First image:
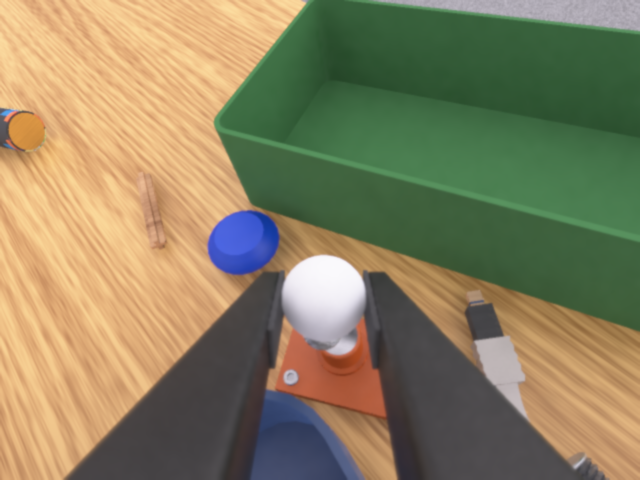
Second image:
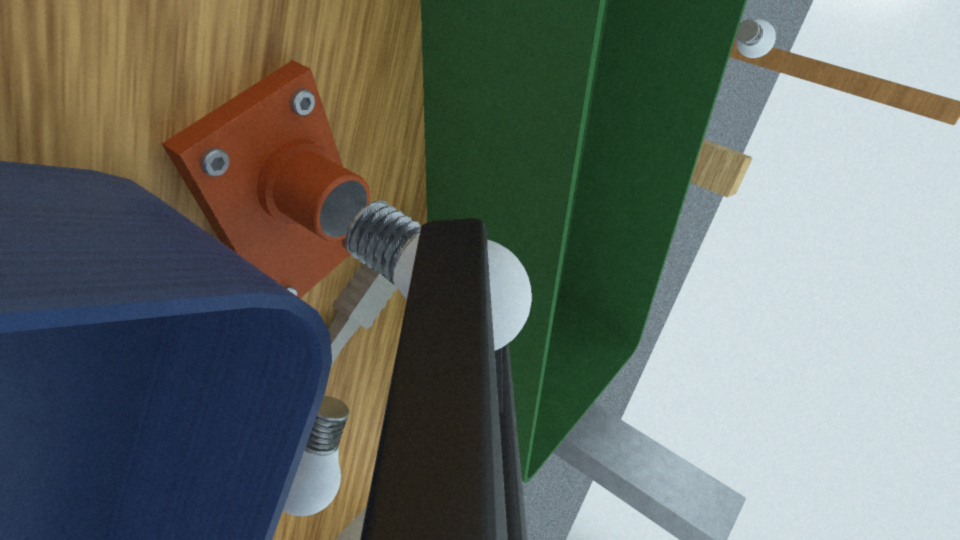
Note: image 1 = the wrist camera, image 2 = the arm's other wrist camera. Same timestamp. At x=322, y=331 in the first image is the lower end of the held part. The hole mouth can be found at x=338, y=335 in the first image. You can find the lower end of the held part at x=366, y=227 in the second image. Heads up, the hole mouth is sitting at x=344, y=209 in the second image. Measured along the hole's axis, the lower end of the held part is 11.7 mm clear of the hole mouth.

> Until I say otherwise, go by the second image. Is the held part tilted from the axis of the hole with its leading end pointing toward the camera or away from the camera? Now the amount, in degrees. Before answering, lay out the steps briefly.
If it were straight, the held part would be seen about 53° from end-on
It's seen about 60° from end-on
Its back end leans 60 - 53 = 7° away from the camera, so its leading end points toward the camera
Answer: toward, 7°
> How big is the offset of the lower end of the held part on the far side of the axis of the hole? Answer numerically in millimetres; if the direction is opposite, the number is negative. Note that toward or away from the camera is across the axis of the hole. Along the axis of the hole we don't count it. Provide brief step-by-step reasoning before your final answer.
The second image: leading end at x=366, y=227, hole at x=344, y=209
The first image: leading end at x=322, y=331, hole at x=338, y=335
Let g be the gap along the axis, d the offset away from the second image's camera, and s the offset downward in the second image
s ≈ 1.0 mm
In the second image it looks 5.9 mm out along the axis: 0.77 g + 0.64 d = 5.9
In the first image it looks -4.8 mm across the axis (right is positive): 1.0 d - 0.01 s = -4.8
Solving: g = 11.6 mm, d = -4.8 mm
Answer: -4.8
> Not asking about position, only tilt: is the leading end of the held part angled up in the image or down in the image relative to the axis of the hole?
up
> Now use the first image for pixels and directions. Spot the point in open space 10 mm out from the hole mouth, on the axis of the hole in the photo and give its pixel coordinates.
x=335, y=326
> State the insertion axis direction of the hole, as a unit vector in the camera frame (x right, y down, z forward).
[0.13, 0.52, 0.85]
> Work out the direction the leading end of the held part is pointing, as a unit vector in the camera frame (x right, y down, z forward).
[-0.01, 0.52, 0.85]
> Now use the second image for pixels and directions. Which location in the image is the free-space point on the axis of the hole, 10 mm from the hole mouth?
x=374, y=226
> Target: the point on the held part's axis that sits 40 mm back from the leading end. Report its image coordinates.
x=517, y=324
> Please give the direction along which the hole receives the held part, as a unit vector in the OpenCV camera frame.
[-0.78, -0.44, 0.44]
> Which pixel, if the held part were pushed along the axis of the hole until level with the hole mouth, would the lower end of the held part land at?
x=329, y=205
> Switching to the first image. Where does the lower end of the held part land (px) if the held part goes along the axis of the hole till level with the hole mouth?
x=326, y=341
